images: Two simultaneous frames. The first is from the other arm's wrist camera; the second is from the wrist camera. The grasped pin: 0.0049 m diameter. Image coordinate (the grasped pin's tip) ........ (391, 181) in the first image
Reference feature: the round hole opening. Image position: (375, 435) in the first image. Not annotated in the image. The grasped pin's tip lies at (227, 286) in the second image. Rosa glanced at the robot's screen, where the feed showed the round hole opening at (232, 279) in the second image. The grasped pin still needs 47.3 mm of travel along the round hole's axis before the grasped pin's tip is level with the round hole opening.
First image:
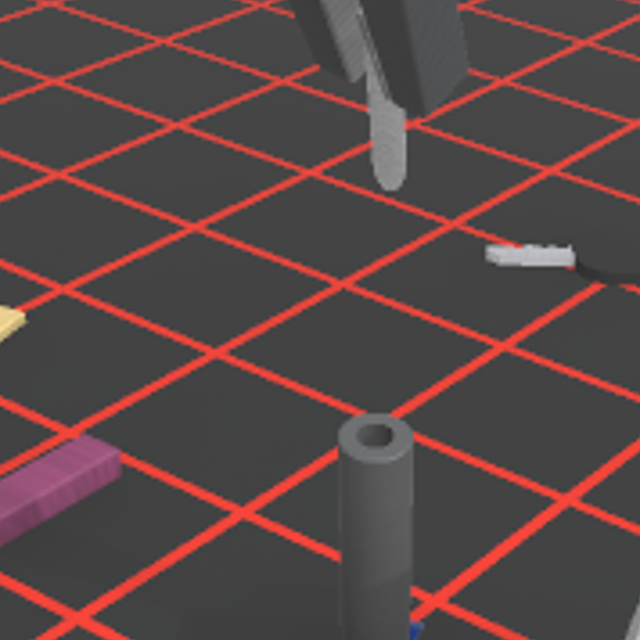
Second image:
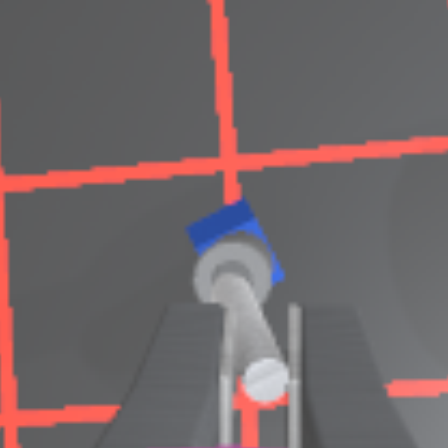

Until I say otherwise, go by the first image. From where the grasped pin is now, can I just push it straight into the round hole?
No. Swing the grasped pin's rear end 3° right and 18° to the far side, pivoting on its tip. Move the grasped pin 2.3 mm left and 1.0 mm to the near side. Then guide it straight in.
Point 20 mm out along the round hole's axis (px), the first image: (375, 337)
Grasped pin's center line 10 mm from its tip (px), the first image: (388, 136)
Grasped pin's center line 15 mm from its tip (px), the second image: (245, 330)
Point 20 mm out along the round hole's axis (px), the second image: (227, 289)
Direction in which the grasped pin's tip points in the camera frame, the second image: [-0.16, -0.33, 0.93]
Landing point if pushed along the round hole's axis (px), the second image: (238, 265)
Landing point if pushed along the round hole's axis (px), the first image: (389, 431)
